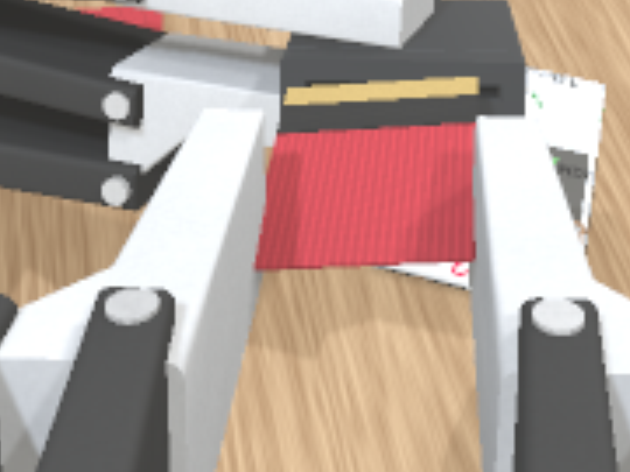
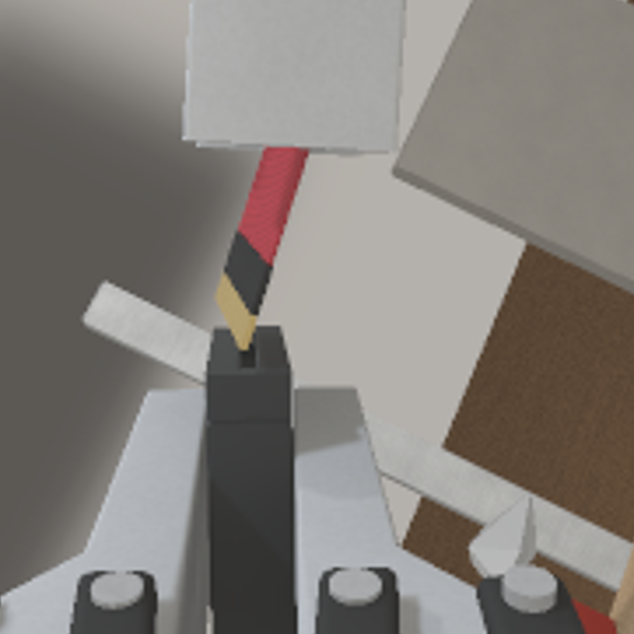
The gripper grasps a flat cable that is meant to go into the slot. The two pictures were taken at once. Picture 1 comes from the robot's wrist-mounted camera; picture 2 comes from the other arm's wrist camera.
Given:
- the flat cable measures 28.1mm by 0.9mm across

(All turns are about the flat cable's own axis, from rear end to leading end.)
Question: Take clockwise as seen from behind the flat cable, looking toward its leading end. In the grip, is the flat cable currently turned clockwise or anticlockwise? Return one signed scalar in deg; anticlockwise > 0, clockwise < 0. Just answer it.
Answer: 8

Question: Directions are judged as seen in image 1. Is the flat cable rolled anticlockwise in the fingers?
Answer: yes

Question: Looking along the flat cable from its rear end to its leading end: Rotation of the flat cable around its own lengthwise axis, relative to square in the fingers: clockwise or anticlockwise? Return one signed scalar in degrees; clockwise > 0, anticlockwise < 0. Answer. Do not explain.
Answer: -8

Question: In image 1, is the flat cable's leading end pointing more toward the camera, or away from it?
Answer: away
